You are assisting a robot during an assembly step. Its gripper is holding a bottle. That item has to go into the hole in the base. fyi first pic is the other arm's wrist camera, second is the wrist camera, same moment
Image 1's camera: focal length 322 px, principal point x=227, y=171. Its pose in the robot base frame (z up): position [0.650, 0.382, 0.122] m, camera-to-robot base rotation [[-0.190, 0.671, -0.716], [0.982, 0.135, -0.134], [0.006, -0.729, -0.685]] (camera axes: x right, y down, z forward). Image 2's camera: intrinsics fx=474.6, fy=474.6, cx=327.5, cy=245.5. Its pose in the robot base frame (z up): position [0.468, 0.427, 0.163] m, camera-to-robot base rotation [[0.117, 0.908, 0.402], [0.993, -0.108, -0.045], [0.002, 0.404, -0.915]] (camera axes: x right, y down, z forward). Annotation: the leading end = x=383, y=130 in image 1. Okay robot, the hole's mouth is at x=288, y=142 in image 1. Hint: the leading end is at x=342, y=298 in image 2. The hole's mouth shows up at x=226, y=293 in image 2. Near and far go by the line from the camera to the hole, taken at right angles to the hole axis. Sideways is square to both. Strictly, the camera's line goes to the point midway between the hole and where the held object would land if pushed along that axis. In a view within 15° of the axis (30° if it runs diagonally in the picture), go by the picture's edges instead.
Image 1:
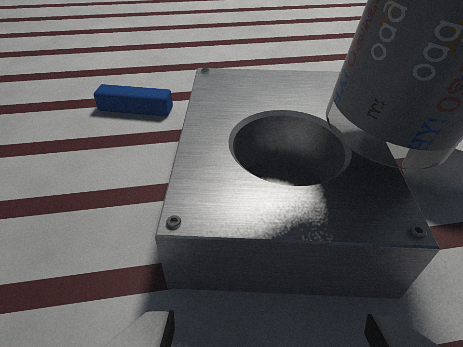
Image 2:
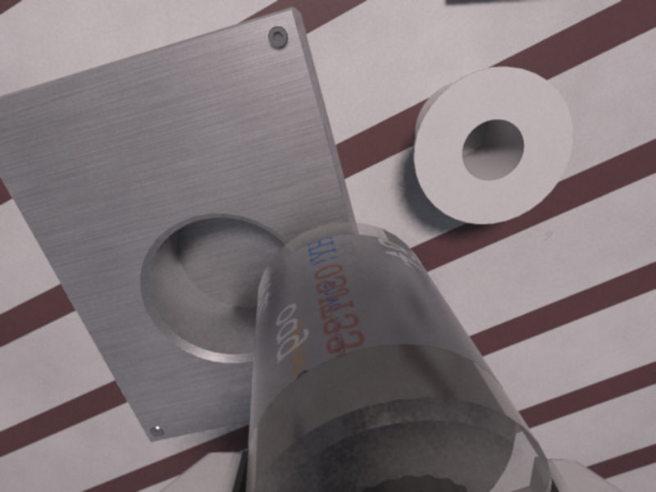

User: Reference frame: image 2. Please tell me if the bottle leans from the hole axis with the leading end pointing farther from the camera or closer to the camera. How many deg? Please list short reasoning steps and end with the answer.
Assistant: Leading end at x=342, y=298
50 mm back along its center line: x=378, y=432
If it were straight, that would be at x=350, y=433
The difference has a component of 4.1 px closer to the camera
At about 4.14 px/mm, that's 4.1 / 4.14 = 1.0 mm
Its tail end leans asin(1.0 / 50) = 1° that way, so its leading end points farther from the camera
=> farther, 1°
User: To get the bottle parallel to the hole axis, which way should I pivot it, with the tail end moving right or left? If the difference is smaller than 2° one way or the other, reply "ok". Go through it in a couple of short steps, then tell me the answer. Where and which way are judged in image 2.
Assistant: Leading end at x=342, y=298
50 mm back along its center line: x=378, y=432
If it were straight, that would be at x=350, y=433
The difference has a component of 26.9 px right
At about 5.28 px/mm, that's 26.9 / 5.28 = 5.1 mm
Its tail end leans asin(5.1 / 50) = 6° that way, so its leading end points left
=> left
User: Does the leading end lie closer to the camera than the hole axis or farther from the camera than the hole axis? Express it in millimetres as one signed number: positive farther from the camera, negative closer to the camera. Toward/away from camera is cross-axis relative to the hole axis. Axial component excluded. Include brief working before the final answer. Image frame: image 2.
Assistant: Image 2: leading end at x=342, y=298, hole at x=226, y=293
Image 1: leading end at x=383, y=130, hole at x=288, y=142
Let g be the gap along the axis, d the offset away from image 2's camera, and s the offset to the right in image 2
s ≈ 33.9 mm
In image 2 it looks -9.8 mm out along the axis: 0.53 g + 0.83 d - 0.18 s = -9.8
In image 1 it looks 10.5 mm out along the axis: 0.8 g - 0.59 d - 0.15 s = 10.5
Solving: g = 11.0 mm, d = -11.5 mm
=> -11.5
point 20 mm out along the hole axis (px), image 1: x=295, y=102
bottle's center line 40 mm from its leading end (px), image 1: x=441, y=28
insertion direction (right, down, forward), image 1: [-0.01, 0.73, 0.68]
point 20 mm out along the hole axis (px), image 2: x=211, y=330
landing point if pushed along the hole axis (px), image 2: x=341, y=279
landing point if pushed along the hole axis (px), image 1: x=374, y=152
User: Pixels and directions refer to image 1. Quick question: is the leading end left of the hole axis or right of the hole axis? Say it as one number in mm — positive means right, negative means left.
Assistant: 34.9
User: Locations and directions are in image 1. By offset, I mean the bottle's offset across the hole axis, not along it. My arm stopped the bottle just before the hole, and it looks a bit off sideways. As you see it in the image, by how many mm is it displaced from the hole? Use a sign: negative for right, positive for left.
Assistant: -34.9 mm
